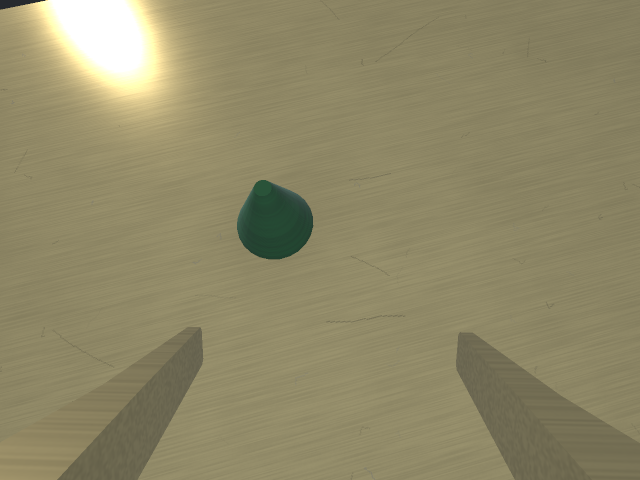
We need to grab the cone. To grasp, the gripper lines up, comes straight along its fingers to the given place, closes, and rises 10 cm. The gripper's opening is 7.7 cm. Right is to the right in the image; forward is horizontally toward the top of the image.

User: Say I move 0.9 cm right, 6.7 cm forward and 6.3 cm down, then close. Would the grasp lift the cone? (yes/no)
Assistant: no

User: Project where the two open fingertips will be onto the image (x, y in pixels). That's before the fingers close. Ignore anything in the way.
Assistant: [270, 218] and [421, 220]

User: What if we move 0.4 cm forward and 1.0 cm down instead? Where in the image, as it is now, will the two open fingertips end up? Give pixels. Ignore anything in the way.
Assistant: [212, 334] and [446, 338]

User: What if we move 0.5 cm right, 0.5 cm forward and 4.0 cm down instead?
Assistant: [246, 339] and [437, 343]

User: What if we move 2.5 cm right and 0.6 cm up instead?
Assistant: [280, 342] and [551, 348]

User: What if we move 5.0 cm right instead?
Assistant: [366, 344] and [626, 349]

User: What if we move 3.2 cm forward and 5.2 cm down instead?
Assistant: [244, 279] and [413, 282]

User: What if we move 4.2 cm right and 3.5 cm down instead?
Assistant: [337, 350] and [537, 354]
